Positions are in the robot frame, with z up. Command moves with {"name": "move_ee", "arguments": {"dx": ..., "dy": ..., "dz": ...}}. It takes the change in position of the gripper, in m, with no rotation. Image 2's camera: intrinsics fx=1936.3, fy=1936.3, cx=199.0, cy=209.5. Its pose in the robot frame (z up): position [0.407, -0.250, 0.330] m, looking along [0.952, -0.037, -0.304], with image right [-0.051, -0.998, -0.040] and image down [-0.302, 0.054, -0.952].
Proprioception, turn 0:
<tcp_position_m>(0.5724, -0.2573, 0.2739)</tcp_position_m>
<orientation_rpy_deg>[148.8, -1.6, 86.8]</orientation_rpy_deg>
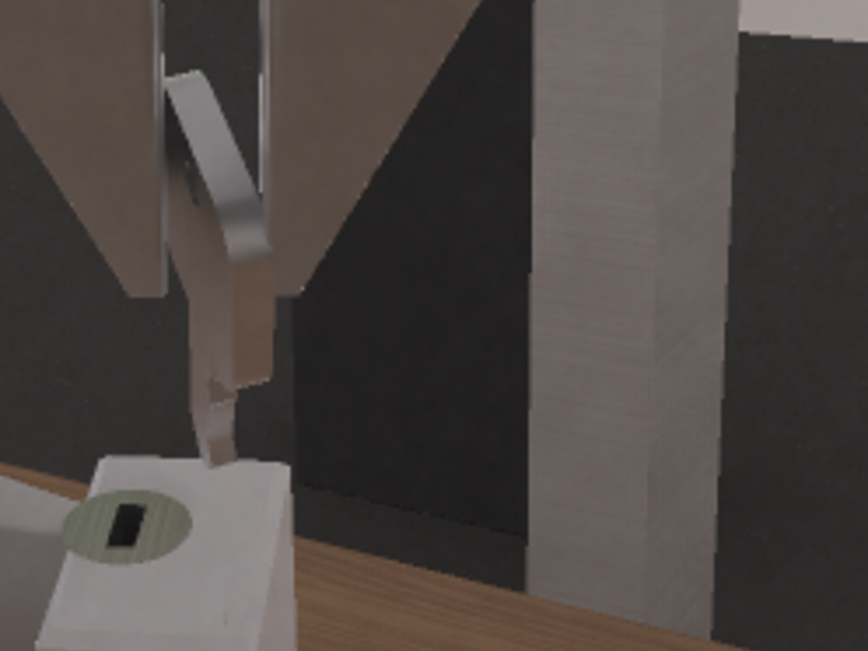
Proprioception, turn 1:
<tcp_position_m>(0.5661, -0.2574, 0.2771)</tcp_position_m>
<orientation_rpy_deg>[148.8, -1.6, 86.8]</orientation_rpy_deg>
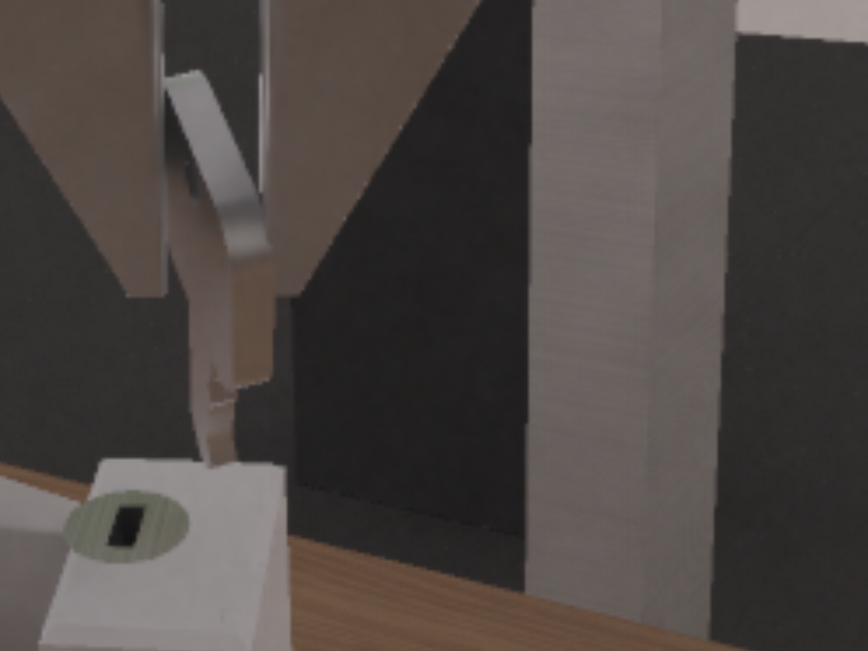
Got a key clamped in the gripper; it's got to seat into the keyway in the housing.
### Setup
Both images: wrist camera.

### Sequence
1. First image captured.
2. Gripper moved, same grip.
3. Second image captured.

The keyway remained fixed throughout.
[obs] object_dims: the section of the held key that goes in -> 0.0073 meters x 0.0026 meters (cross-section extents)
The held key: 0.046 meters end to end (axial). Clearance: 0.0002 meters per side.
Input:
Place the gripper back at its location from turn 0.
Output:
{"name": "move_ee", "arguments": {"dx": 0.0063, "dy": 0.0001, "dz": -0.0032}}
